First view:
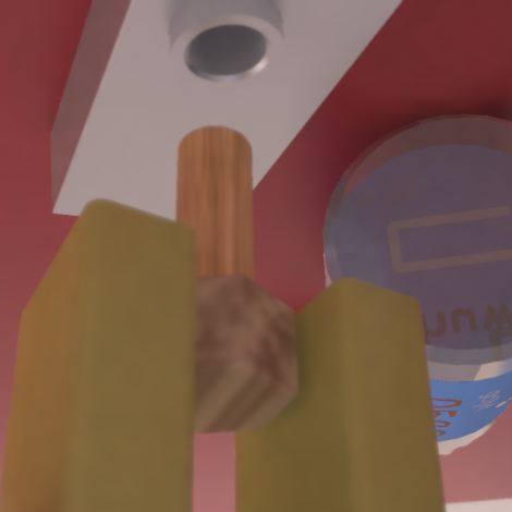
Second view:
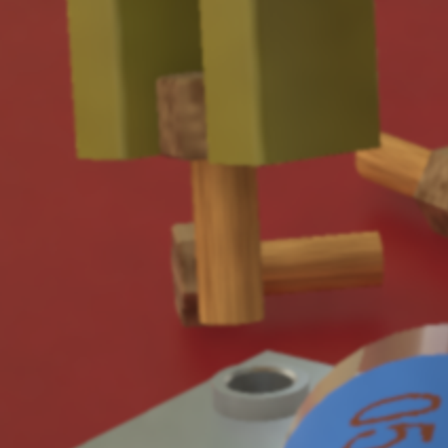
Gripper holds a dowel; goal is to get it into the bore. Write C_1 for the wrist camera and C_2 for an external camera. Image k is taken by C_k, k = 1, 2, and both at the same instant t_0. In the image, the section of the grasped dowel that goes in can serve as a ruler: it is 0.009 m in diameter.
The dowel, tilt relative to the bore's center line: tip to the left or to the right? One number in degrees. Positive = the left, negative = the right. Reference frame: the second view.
-1

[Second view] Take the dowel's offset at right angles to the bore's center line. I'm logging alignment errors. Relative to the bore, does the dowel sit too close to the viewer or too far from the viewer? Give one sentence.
It sits too close to the viewer.

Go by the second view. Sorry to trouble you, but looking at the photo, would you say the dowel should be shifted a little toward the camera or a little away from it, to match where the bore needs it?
away

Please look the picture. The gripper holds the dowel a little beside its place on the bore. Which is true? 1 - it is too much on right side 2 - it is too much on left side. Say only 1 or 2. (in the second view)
2

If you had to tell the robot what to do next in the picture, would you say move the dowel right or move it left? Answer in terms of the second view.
I'd say move it right.

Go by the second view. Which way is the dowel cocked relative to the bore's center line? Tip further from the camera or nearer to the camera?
nearer

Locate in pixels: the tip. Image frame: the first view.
(214, 152)

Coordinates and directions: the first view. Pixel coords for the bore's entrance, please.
(227, 54)

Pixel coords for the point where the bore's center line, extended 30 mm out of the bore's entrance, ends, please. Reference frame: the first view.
(249, 287)

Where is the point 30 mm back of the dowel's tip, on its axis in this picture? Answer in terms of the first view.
(214, 371)

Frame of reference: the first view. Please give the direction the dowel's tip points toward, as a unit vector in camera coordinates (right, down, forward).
[0.00, -0.89, 0.45]

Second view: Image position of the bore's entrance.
(260, 379)

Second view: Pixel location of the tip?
(232, 319)

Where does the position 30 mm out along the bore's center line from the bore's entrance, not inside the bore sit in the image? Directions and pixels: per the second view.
(251, 175)

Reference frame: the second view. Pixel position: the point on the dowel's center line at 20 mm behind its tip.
(224, 175)

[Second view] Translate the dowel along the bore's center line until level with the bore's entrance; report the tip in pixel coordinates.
(235, 389)

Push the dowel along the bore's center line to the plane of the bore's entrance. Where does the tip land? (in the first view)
(208, 78)

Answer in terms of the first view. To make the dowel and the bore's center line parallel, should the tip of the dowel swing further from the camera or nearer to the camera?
nearer

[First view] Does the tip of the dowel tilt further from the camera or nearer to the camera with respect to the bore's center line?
further

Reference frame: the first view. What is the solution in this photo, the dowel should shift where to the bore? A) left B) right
B

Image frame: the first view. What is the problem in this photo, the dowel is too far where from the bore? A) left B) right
A
